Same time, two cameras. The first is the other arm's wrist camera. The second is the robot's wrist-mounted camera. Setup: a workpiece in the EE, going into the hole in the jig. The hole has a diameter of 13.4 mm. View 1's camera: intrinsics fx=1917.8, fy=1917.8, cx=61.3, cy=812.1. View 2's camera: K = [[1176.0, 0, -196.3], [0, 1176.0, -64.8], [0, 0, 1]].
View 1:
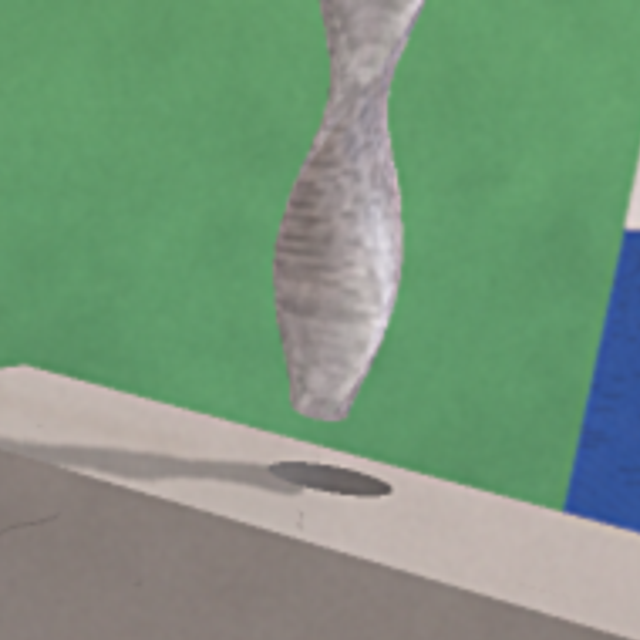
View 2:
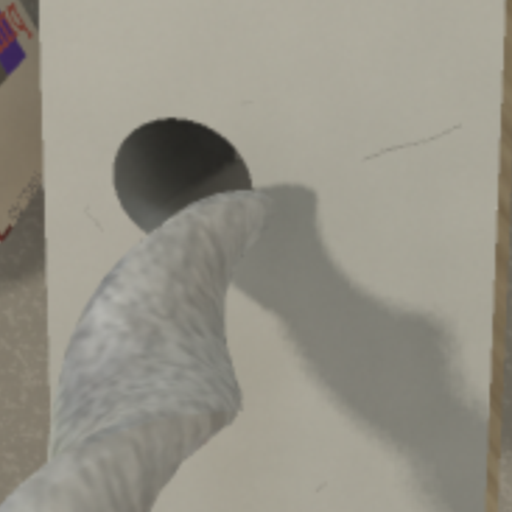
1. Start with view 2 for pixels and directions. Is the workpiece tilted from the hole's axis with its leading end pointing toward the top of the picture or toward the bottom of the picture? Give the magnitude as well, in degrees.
Up, 3.5°
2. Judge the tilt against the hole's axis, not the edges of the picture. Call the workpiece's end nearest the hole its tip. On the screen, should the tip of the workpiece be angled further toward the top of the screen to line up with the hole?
No
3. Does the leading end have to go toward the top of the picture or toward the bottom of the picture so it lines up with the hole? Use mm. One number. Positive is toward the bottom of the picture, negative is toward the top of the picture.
-0.4
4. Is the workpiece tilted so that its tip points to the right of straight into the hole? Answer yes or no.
no
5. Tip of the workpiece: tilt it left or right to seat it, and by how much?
Right by 2.1°
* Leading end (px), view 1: (319, 408)
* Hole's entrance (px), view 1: (330, 478)
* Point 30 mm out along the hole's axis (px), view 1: (390, 183)
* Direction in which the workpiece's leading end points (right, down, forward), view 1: [-0.07, 0.92, 0.39]
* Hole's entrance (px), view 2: (180, 184)
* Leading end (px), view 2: (212, 229)
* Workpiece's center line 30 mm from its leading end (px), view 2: (131, 426)
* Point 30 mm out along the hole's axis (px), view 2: (85, 323)
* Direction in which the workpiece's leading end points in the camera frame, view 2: [0.48, -0.24, 0.85]
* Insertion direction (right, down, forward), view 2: [0.51, -0.18, 0.84]
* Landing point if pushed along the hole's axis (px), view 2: (229, 198)
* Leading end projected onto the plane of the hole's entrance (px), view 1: (304, 482)
